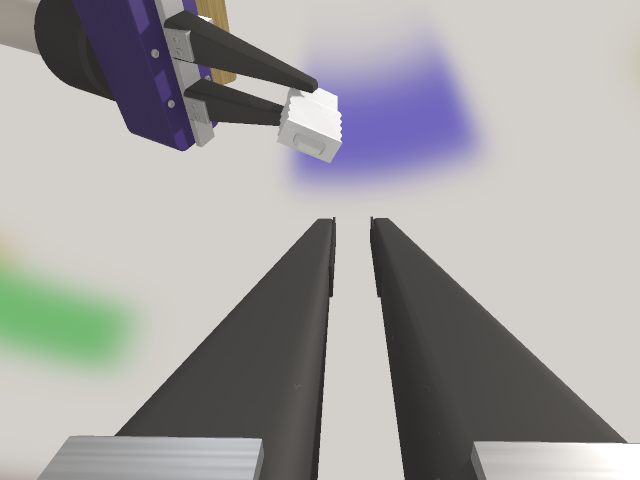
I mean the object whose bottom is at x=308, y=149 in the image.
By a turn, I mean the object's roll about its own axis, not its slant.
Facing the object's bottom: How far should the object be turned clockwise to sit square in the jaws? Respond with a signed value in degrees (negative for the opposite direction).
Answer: -25

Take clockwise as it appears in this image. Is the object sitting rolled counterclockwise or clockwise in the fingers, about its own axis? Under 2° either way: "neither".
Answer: clockwise

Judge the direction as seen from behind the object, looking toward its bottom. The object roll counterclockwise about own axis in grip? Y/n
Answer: yes

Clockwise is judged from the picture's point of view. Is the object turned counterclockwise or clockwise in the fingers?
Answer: clockwise

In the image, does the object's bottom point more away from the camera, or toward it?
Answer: toward
